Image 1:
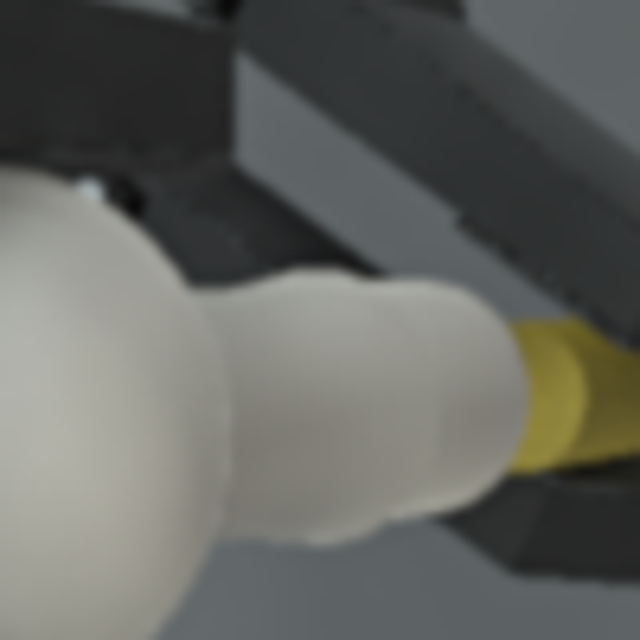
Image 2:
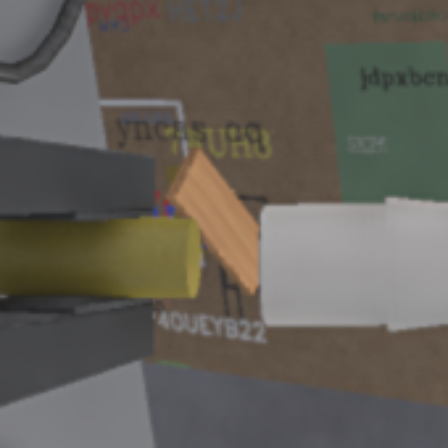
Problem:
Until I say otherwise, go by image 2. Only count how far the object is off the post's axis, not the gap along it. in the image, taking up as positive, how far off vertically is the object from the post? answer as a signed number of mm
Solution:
-1 mm

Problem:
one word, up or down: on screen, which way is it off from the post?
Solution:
down

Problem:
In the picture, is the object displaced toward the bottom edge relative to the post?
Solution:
Yes

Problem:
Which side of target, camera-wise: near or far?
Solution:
Near.
